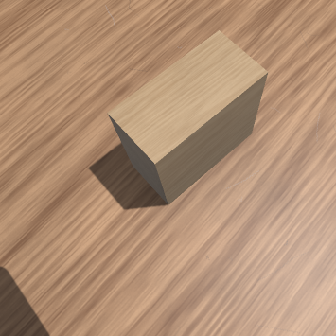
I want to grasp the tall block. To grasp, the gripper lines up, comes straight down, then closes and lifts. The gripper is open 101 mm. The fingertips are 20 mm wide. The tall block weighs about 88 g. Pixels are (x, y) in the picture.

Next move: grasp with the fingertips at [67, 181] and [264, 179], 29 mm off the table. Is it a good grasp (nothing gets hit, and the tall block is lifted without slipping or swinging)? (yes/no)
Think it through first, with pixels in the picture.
Way in: clear.
The fingers overlap it by 35 mm from their tips.
They meet a corner or a slope.
That's too steep for friction to hold.
Answer: no
